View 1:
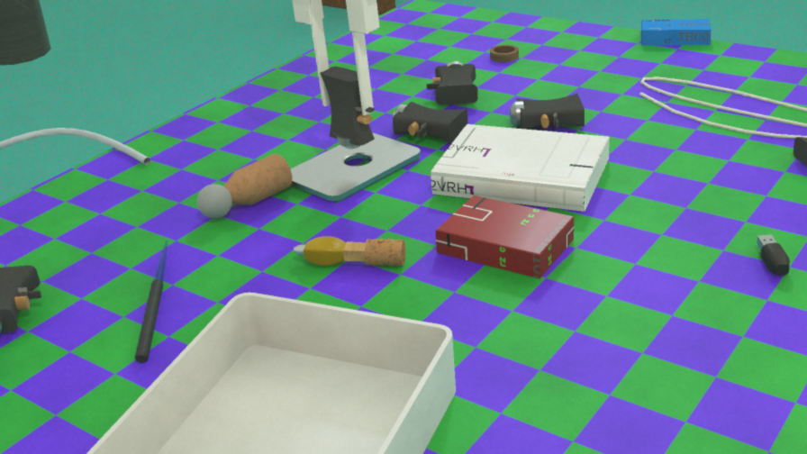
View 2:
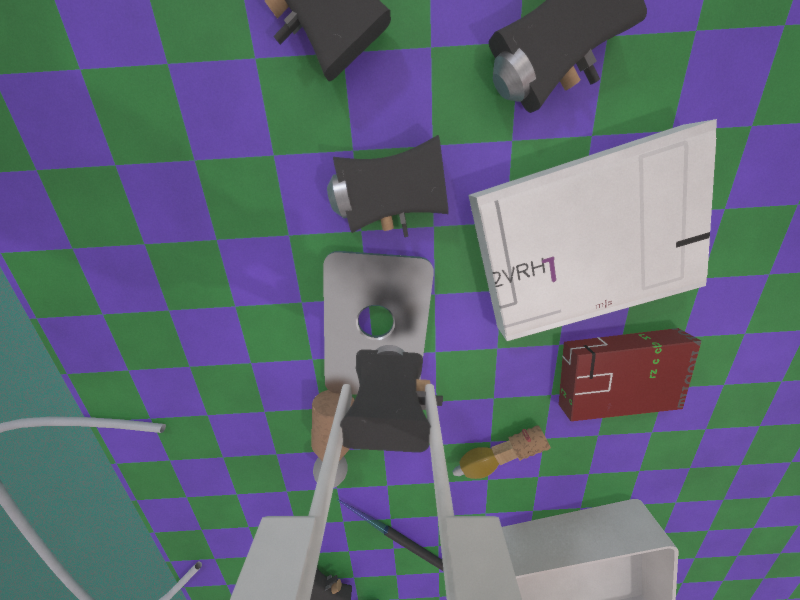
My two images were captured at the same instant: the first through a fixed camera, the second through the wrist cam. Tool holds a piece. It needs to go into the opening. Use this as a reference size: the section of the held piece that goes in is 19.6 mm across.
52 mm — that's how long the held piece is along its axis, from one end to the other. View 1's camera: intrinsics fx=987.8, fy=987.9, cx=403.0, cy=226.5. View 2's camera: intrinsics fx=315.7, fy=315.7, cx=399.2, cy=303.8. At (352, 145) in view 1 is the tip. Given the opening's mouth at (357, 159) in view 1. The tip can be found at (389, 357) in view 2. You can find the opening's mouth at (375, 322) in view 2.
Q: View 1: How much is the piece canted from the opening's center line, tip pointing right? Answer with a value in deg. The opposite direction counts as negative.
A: 1
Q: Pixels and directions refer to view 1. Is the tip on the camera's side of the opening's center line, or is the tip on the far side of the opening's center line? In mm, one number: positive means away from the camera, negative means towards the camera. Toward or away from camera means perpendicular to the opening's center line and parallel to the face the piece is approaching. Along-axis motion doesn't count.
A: -13.7
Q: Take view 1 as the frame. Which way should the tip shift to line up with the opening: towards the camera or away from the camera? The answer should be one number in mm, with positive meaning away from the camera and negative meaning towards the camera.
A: 13.7
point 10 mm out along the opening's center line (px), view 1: (356, 146)
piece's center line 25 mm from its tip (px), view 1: (348, 111)
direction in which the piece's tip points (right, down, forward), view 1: [0.10, 0.87, 0.49]
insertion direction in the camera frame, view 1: [0.08, 0.87, 0.50]
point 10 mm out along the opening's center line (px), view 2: (374, 331)
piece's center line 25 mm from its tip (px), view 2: (387, 388)
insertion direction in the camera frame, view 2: [-0.02, -0.38, 0.92]
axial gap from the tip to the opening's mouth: 17.4 mm
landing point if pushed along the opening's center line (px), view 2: (389, 340)
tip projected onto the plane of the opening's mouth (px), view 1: (355, 168)
